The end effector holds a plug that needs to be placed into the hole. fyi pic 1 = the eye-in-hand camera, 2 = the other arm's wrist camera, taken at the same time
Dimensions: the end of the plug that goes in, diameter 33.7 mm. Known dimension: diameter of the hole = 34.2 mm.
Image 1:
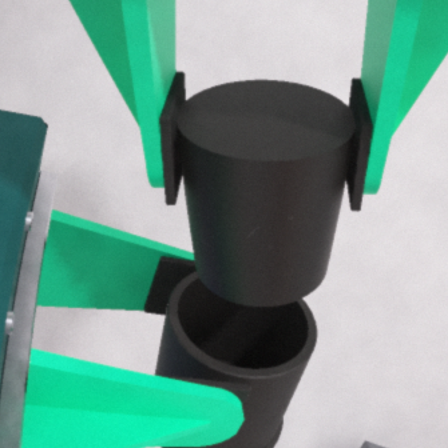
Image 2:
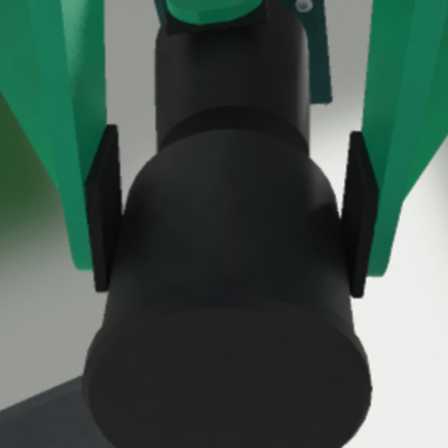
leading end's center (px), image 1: (261, 260)
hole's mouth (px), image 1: (244, 316)
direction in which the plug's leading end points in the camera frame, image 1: [-0.06, 0.74, 0.67]
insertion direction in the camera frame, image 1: [-0.27, 0.72, 0.64]
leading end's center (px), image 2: (233, 162)
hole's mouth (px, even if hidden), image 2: (231, 220)
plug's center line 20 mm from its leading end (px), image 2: (232, 98)
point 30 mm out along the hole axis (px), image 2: (234, 136)
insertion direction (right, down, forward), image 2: [0.01, 0.77, -0.64]
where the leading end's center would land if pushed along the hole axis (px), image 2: (232, 219)
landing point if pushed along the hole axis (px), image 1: (243, 316)
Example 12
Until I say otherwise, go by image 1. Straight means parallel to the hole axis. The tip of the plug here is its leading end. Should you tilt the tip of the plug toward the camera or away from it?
toward
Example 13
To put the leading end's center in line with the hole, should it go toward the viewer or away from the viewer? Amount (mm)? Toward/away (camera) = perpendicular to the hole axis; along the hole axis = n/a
away, 0.1 mm
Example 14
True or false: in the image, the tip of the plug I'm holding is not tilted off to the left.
True
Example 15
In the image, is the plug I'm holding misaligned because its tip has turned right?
Yes
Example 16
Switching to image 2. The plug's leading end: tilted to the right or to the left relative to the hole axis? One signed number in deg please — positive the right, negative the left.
2
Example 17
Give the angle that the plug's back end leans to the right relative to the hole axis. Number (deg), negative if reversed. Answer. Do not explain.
-2
